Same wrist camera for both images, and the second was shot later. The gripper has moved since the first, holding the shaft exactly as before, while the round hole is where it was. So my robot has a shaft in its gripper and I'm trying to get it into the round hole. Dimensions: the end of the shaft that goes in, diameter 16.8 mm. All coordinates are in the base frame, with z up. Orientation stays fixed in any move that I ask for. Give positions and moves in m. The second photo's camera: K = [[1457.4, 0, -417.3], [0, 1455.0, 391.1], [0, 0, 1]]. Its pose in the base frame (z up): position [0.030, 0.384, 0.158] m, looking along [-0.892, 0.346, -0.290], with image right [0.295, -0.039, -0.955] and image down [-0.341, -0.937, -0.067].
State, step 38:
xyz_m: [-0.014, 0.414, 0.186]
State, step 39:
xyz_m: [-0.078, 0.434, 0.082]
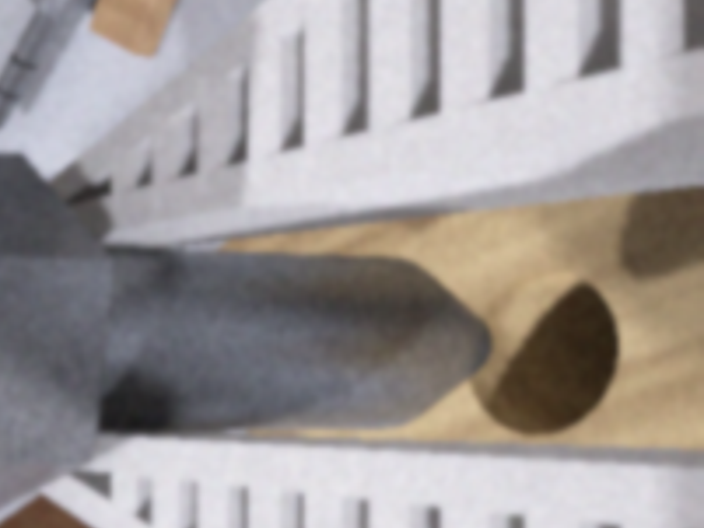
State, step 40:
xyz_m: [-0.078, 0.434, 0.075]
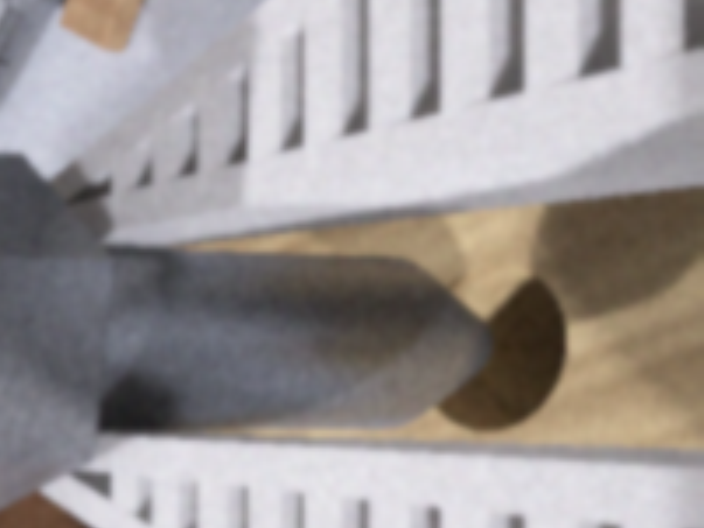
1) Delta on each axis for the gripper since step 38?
[-0.064, 0.020, -0.111]
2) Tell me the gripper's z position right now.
0.075 m
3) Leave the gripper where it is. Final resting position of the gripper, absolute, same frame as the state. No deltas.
[-0.078, 0.434, 0.075]
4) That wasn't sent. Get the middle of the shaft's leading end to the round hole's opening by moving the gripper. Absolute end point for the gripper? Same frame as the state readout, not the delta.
[-0.080, 0.435, 0.069]
